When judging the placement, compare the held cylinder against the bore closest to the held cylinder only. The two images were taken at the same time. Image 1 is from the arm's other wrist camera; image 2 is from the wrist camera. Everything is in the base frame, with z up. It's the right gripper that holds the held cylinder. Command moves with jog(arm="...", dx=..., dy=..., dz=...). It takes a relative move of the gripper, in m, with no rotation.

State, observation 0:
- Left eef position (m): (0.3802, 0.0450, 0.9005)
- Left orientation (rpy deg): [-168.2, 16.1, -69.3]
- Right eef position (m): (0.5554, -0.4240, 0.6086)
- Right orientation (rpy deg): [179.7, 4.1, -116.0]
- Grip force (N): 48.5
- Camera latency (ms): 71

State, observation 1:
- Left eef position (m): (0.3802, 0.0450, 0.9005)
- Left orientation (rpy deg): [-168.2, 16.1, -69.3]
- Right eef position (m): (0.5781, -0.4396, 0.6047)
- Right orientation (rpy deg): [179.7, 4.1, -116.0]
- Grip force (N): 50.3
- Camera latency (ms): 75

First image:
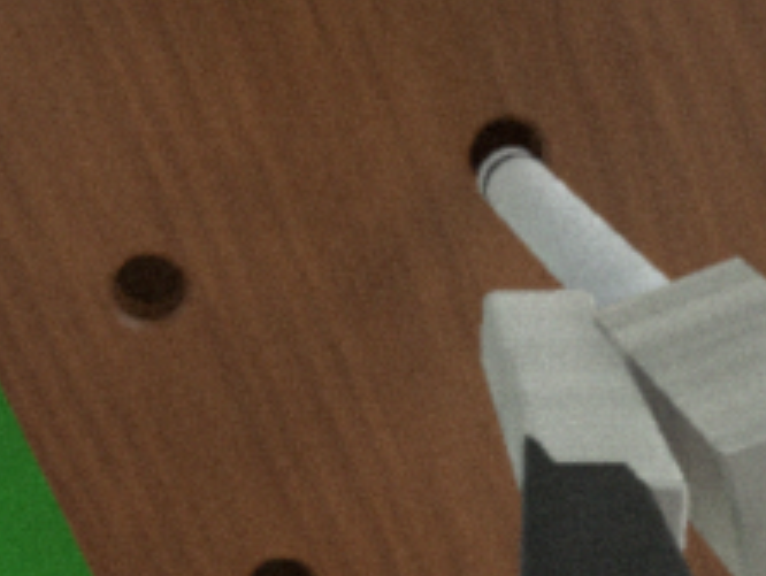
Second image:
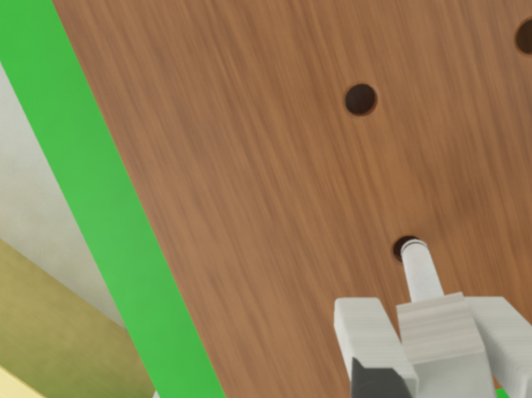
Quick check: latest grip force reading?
50.3 N
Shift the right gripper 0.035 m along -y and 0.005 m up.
jog(arm="right", dx=0.0000, dy=-0.0350, dz=0.0050)
